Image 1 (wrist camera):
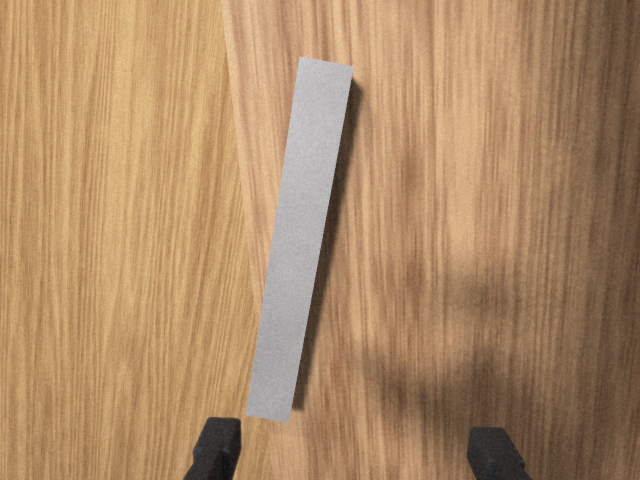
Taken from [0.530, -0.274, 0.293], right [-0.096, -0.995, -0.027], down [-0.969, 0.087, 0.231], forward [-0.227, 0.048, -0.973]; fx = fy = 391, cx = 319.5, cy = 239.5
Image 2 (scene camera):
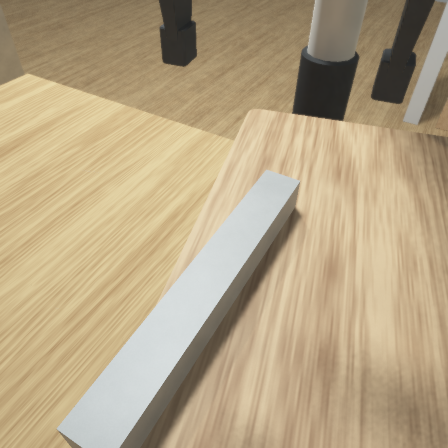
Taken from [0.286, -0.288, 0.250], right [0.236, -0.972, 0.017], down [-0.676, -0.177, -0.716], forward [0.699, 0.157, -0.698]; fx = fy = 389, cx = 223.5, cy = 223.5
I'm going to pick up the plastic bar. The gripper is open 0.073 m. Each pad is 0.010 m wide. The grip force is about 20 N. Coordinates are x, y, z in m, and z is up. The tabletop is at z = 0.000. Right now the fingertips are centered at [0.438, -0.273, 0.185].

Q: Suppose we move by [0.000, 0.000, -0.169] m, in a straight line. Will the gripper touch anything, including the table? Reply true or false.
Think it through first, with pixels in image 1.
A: Path of the gripper's tip: [354, 438] to [340, 274]
Height above the table: 0.185 m to 0.016 m
After 0.154 m, a finger hits the plastic bar at [275, 271].
Answer: true

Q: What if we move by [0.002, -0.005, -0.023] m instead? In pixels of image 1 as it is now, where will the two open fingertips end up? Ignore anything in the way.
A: [267, 387] and [460, 393]

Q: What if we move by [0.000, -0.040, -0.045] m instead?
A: [355, 354] and [526, 360]

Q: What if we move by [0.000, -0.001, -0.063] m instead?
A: [272, 341] and [425, 346]

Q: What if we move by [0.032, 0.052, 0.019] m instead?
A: [15, 394] and [289, 404]
